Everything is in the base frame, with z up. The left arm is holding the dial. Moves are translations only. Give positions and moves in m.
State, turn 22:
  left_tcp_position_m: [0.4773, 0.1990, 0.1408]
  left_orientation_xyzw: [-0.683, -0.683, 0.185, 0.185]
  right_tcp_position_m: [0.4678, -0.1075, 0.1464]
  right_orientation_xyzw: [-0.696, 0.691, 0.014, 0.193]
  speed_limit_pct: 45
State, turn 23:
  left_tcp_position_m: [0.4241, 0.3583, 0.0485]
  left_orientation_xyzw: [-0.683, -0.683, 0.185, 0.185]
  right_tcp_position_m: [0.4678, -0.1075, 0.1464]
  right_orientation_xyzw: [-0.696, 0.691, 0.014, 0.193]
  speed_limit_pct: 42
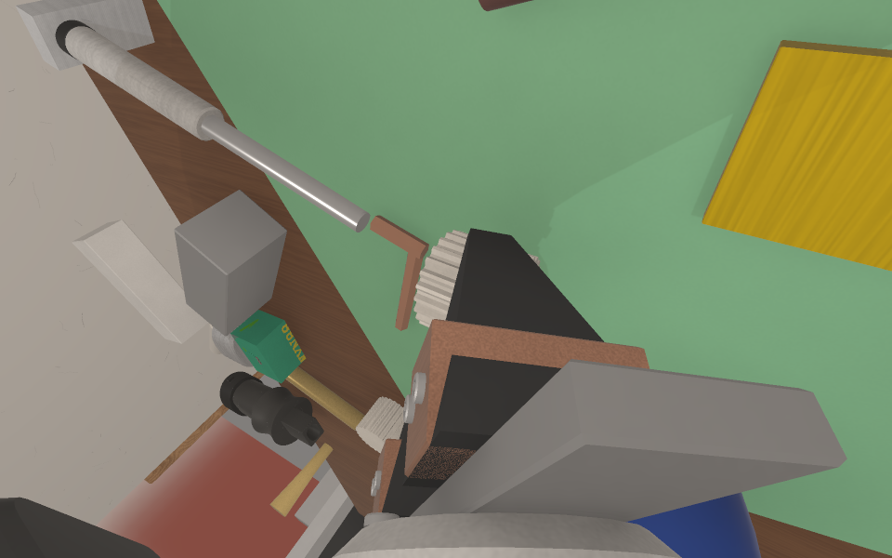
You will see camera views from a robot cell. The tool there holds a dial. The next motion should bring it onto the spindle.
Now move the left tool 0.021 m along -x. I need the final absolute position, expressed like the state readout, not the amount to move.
[0.4031, 0.3583, 0.0485]
